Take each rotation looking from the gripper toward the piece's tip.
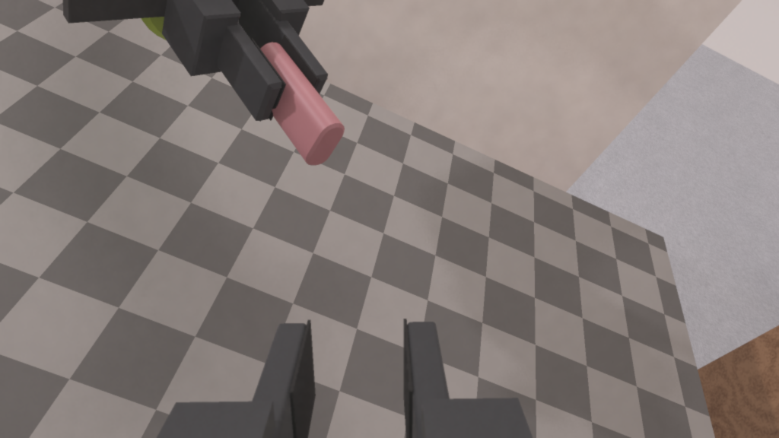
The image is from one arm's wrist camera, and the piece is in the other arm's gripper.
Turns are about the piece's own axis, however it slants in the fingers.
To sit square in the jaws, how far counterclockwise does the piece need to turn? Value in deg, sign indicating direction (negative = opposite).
-15
